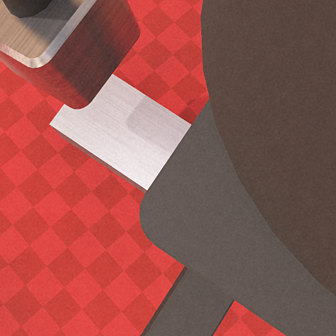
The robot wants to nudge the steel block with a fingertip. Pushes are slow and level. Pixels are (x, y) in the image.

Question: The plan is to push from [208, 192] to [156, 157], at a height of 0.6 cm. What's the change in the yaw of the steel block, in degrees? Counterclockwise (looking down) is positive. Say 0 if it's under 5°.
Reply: 0
